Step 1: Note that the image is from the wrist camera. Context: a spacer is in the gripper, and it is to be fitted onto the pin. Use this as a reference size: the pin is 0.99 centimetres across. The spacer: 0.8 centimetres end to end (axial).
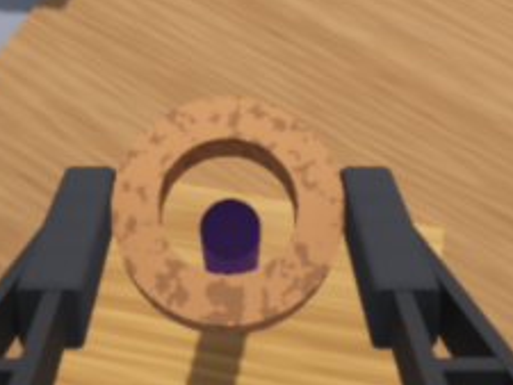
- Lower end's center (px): [228, 220]
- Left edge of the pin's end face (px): [199, 229]
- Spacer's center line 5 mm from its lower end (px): [228, 210]
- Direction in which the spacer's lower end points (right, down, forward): [0.00, 0.48, 0.88]
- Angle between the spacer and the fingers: 43°
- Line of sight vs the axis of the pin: 15°
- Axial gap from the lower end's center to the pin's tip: 8.2 mm
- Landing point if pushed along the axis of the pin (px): [228, 234]
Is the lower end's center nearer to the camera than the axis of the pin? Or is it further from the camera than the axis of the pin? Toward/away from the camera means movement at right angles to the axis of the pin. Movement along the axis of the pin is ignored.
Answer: Nearer
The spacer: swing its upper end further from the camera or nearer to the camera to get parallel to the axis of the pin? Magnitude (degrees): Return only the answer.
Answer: 0°
